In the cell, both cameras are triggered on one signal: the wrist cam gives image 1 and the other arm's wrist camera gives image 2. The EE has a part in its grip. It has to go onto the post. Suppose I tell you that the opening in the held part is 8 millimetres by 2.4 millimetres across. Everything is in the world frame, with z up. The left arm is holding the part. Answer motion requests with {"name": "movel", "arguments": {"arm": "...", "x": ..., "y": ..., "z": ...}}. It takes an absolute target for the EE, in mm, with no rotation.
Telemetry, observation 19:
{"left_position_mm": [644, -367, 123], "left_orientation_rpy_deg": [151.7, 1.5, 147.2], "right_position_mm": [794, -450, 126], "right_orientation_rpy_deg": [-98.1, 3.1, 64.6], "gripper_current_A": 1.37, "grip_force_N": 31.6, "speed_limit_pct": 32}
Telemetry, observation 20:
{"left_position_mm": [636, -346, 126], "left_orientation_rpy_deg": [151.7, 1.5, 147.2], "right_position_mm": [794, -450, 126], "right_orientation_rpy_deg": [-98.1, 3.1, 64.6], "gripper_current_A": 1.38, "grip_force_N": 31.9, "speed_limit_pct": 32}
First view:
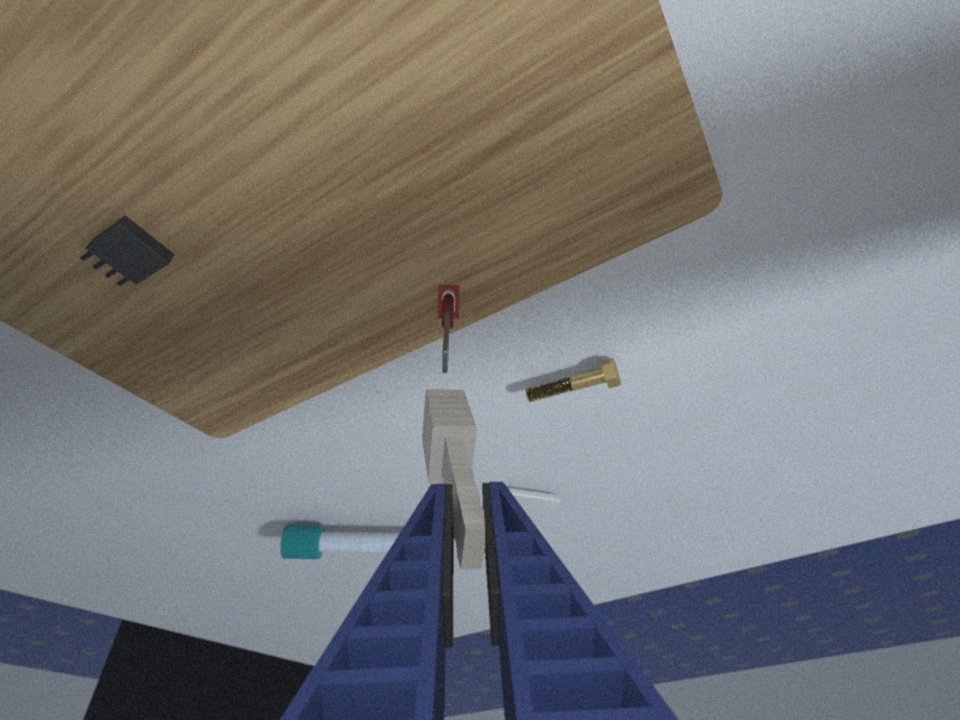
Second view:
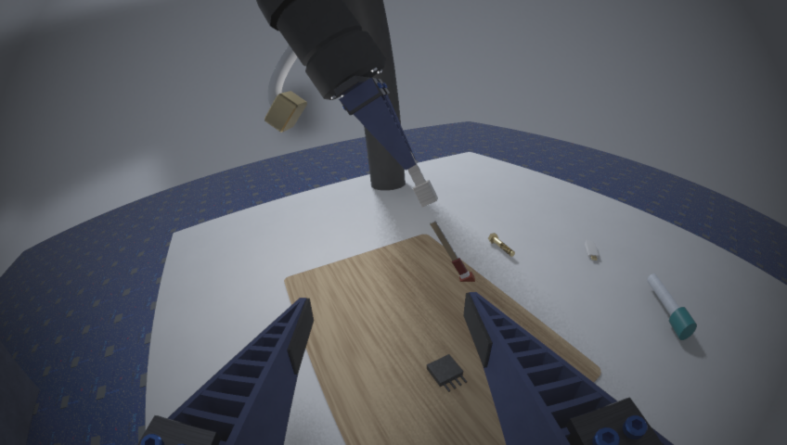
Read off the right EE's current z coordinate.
126
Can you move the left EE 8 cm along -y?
{"name": "movel", "arguments": {"arm": "left", "x": 636, "y": -426, "z": 126}}
